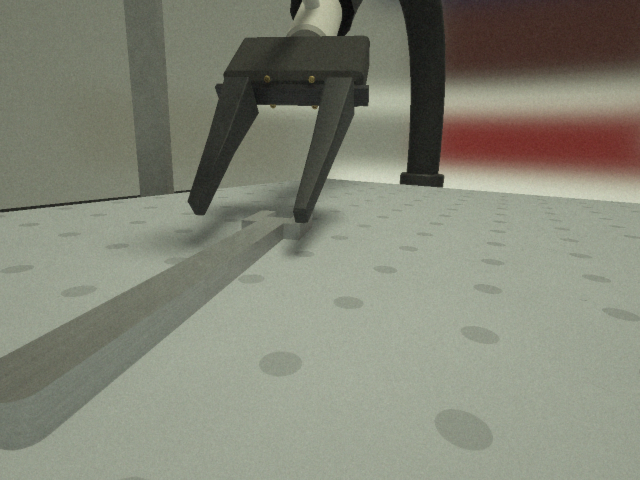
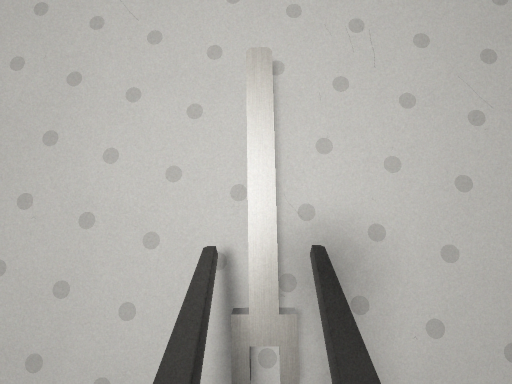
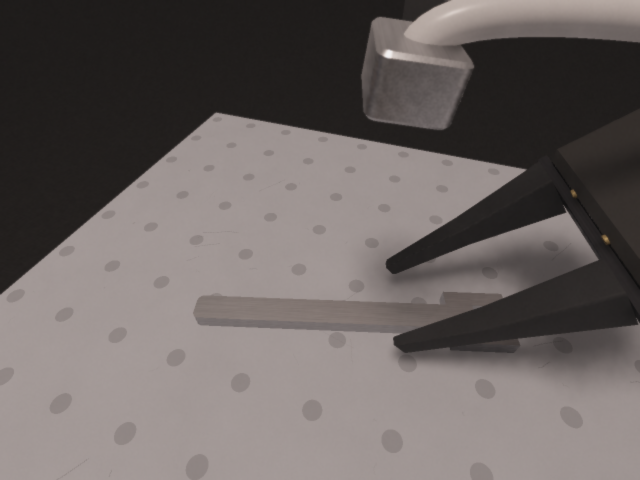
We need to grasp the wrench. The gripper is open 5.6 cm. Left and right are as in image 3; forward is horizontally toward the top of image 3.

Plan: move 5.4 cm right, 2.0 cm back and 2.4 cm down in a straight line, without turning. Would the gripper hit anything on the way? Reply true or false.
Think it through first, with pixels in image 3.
Path of the gripper's tip: [392, 303] to [468, 345]
Height above the table: 2.4 cm to 0.0 cm
After 3.5 cm, a finger hits the wrench at [442, 291].
Answer: true
